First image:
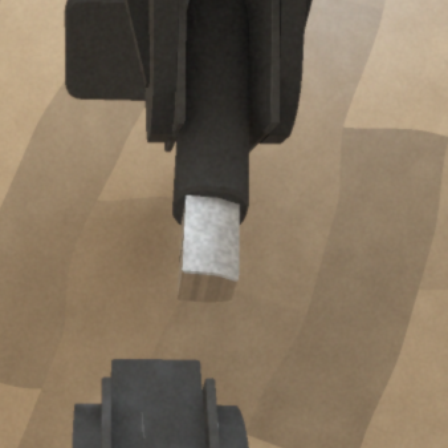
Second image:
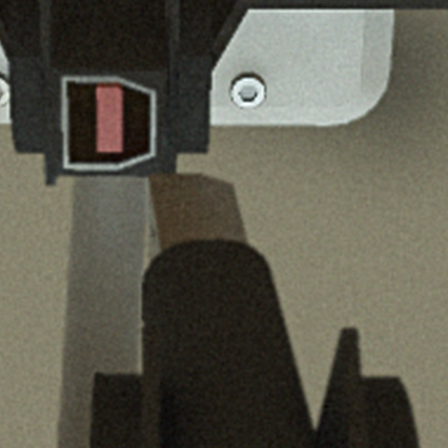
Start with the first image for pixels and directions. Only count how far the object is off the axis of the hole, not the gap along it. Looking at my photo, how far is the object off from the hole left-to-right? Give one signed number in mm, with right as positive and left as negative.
+8 mm
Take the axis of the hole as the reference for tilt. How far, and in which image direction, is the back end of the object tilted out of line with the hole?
5.1° to the right
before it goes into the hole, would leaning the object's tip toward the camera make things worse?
no
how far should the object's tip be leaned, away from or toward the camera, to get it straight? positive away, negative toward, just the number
-4.1°
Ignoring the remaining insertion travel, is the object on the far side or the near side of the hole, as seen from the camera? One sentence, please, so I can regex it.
It is on the near side.
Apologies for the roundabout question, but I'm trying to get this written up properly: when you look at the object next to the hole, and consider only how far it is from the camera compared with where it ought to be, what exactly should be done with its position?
Move it farther from the camera
